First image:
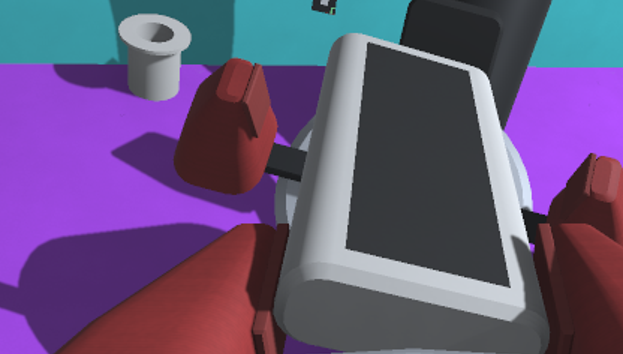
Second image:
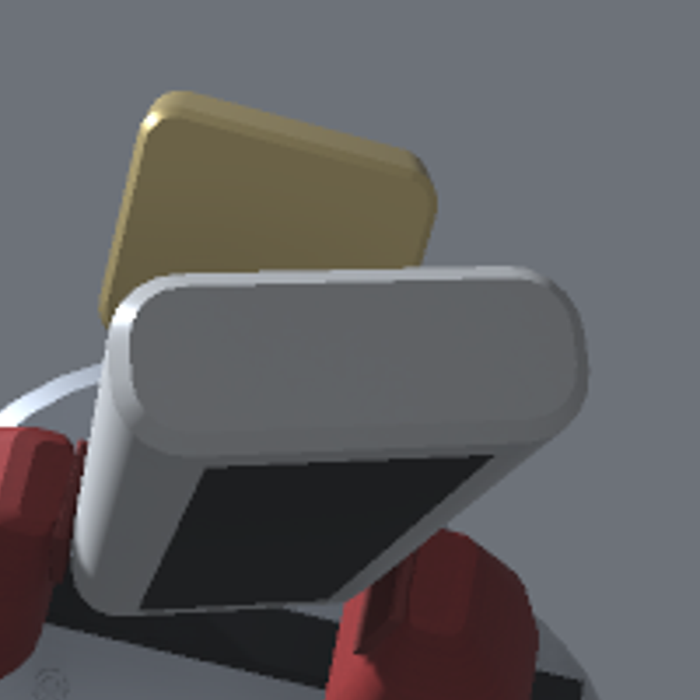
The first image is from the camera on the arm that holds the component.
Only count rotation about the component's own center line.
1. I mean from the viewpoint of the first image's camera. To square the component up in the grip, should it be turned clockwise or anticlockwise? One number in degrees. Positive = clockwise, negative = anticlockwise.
-17

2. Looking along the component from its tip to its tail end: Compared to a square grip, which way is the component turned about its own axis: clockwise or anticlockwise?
anticlockwise

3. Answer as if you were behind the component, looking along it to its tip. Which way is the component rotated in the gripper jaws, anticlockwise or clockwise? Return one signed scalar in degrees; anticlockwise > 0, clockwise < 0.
-17
